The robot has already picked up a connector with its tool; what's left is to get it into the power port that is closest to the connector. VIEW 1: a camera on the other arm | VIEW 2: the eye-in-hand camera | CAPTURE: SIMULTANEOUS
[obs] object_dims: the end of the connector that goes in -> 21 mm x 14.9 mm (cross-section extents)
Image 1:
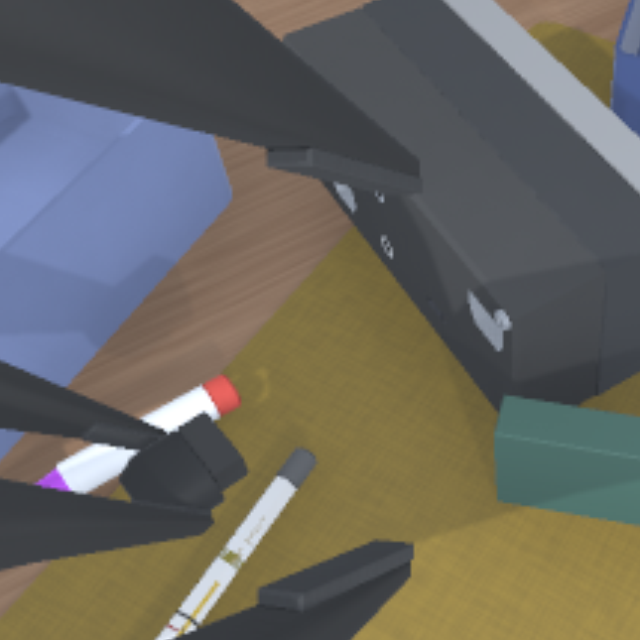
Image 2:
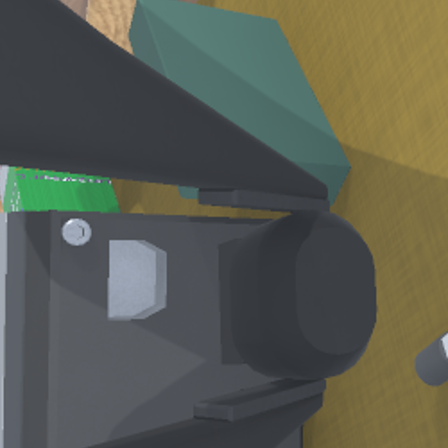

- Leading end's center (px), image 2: (259, 303)
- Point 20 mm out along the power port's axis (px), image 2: (161, 283)
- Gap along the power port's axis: 90.2 mm
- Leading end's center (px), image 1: (229, 446)
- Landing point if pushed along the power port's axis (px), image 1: (485, 315)
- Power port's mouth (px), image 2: (138, 279)
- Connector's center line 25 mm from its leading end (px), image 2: (322, 292)
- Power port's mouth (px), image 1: (486, 323)
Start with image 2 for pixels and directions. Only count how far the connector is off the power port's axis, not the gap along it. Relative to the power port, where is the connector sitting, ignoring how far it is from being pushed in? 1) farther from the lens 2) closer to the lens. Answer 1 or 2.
2
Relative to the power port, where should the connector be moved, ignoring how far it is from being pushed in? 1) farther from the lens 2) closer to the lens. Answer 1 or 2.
1
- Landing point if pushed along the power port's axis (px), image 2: (120, 280)
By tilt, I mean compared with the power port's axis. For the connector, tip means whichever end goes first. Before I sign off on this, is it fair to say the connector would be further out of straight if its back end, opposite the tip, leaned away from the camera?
No
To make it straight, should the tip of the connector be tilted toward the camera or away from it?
The tip should be tilted 2° toward the camera.
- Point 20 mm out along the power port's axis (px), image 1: (434, 350)
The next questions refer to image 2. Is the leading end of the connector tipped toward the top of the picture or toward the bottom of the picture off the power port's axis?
Down
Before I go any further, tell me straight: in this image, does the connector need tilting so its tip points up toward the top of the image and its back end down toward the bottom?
Yes
